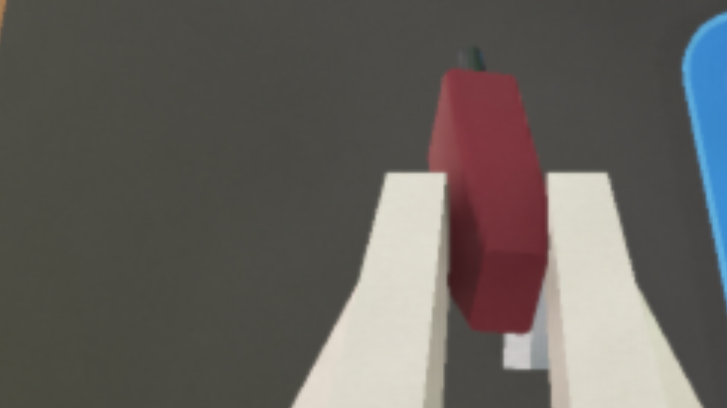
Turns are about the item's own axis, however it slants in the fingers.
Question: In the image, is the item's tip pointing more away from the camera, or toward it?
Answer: away
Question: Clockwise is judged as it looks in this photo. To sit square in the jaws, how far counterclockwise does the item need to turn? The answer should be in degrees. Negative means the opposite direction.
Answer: +11
